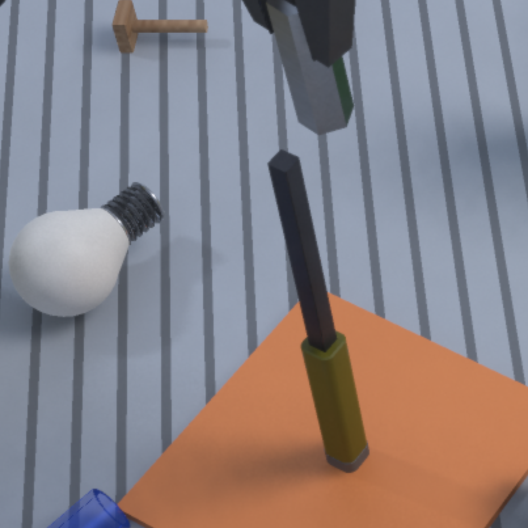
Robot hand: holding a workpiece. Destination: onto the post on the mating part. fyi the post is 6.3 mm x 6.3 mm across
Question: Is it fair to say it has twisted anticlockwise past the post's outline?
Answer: No

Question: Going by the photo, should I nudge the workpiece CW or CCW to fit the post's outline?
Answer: Nudge it 9.7° CCW.

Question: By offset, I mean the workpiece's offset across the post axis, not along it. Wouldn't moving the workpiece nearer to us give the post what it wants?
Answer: Yes

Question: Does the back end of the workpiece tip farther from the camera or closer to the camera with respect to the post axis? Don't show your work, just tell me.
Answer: closer

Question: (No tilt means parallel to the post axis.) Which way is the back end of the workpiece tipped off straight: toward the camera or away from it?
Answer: The back end is tipped toward the camera.

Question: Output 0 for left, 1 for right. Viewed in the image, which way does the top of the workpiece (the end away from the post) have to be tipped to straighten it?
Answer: 1

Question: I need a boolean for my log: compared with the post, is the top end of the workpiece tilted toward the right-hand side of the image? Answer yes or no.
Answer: no

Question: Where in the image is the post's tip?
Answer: (283, 160)

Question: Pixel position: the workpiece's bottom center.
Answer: (326, 114)

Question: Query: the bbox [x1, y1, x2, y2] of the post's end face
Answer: [266, 149, 300, 172]

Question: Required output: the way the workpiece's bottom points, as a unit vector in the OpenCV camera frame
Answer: [0.05, 0.59, 0.81]

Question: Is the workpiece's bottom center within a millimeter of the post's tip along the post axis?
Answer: yes

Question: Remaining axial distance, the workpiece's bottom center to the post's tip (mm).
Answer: 0.6 mm

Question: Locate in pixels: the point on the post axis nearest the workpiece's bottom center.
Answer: (283, 159)

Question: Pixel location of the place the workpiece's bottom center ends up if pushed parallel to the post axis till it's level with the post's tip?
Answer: (326, 116)
